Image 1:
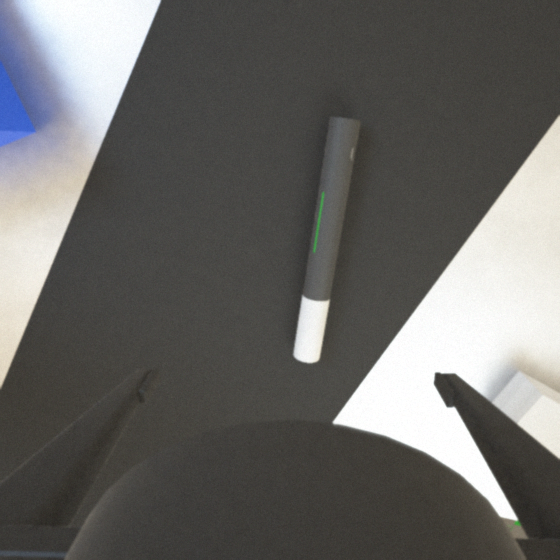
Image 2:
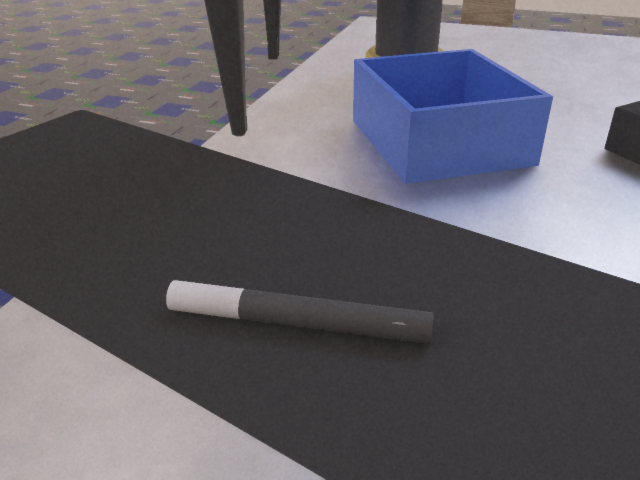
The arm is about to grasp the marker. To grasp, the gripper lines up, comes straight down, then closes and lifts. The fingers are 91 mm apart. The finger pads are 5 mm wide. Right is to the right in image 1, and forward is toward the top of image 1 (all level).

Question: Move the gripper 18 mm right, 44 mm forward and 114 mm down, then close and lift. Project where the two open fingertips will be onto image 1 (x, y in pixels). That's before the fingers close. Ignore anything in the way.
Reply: [247, 198] and [411, 198]

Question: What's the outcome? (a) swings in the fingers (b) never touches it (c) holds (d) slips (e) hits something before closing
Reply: c
